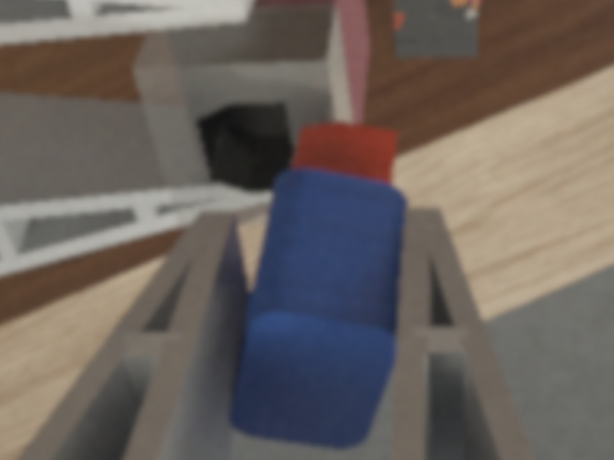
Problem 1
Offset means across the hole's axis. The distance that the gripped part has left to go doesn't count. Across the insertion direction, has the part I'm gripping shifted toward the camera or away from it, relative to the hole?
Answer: It has shifted toward the camera.

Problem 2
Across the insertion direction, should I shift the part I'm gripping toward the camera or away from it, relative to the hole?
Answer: I should shift it away from the camera.

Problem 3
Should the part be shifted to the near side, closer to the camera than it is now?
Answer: No

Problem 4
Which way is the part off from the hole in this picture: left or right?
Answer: right

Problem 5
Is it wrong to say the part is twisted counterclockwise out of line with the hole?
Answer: Yes

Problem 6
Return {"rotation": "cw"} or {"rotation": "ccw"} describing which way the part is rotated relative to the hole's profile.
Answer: {"rotation": "cw"}
